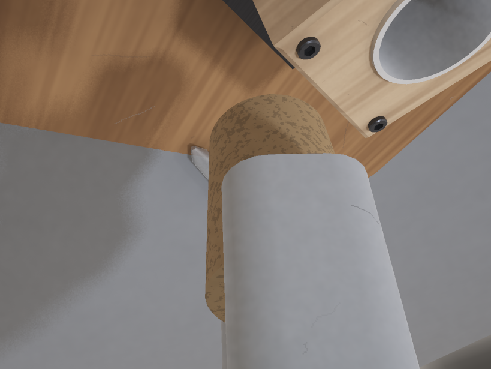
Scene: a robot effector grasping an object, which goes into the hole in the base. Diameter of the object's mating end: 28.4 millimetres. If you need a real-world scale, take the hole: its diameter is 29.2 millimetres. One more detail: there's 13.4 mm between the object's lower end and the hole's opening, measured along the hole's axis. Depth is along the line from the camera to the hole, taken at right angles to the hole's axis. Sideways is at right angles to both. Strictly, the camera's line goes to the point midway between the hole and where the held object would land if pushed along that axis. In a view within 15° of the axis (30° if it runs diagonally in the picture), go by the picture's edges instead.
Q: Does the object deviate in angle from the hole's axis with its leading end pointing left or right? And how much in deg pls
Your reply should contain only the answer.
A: Right, 5°

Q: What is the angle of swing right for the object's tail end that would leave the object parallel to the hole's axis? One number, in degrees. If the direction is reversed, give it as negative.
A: +5

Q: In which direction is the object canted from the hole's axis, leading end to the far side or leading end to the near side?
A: Far side

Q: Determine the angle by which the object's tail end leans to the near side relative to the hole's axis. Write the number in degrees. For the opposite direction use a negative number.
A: +14

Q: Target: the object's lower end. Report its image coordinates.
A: (267, 143)

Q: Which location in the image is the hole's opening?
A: (440, 30)

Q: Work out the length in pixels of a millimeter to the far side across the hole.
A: 2.8

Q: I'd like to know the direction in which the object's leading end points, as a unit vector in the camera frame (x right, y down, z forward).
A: [-0.01, -0.75, 0.66]

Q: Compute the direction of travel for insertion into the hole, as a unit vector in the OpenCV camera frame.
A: [-0.22, -0.83, 0.52]

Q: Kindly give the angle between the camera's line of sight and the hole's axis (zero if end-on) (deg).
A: 52°

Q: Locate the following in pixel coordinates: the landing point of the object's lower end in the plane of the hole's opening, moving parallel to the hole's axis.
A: (251, 102)
